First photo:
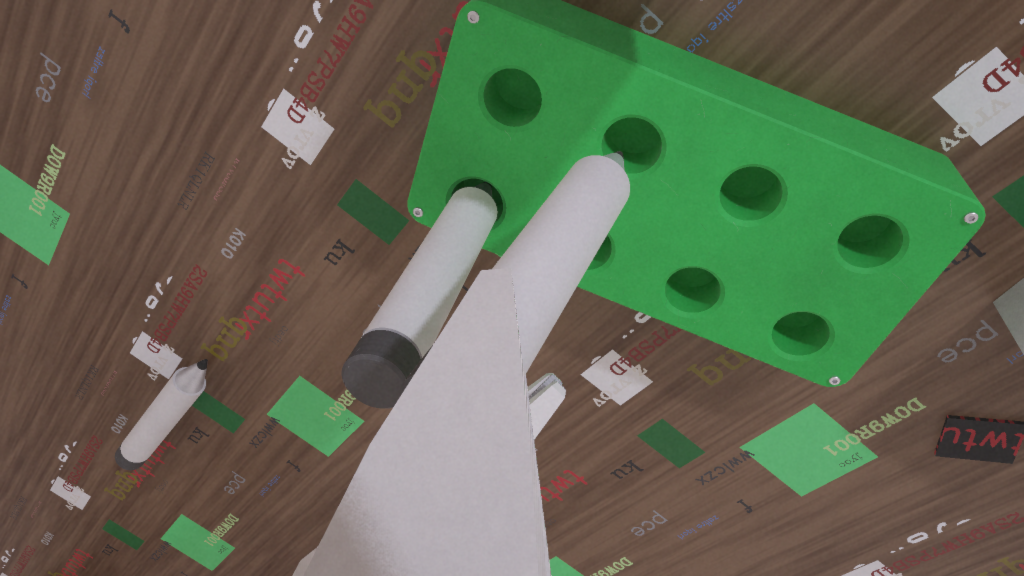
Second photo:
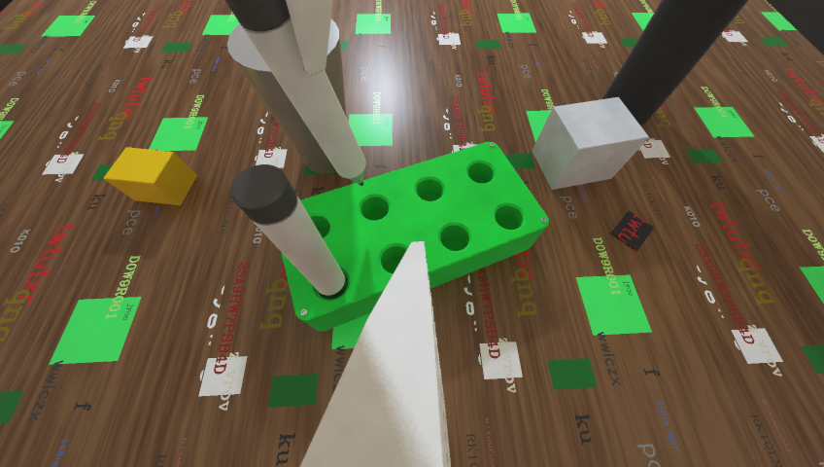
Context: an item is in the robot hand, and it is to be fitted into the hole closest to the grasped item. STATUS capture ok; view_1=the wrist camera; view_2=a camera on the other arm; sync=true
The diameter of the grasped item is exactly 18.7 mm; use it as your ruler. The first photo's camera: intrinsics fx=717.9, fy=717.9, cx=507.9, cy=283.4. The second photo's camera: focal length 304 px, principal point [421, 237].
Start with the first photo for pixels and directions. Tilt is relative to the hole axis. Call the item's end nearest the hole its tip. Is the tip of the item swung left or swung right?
It's swung right.
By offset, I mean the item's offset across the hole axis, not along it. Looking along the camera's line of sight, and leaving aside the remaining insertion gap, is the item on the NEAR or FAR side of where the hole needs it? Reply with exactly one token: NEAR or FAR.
NEAR
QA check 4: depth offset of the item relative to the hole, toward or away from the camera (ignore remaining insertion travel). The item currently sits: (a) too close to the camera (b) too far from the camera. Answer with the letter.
a
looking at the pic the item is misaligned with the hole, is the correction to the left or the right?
to the right
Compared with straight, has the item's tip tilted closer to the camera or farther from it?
Closer to the camera.
